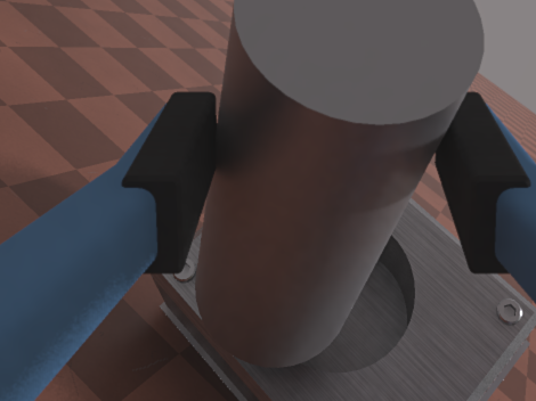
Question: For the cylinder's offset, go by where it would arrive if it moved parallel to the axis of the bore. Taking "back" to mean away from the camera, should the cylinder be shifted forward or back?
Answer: back
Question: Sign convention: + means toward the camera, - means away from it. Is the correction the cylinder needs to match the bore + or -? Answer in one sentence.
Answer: The correction is -.
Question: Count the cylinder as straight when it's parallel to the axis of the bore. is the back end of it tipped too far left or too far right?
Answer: right
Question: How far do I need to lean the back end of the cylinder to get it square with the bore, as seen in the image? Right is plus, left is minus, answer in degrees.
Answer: -10.2°
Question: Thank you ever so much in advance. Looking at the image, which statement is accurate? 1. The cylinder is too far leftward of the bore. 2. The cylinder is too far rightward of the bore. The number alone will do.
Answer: 1
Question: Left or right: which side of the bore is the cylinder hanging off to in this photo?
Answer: left
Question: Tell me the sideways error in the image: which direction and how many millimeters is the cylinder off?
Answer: Left, 13.0 mm
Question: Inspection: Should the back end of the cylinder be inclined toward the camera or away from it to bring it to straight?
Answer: The back end should be inclined 3.4° toward the camera.
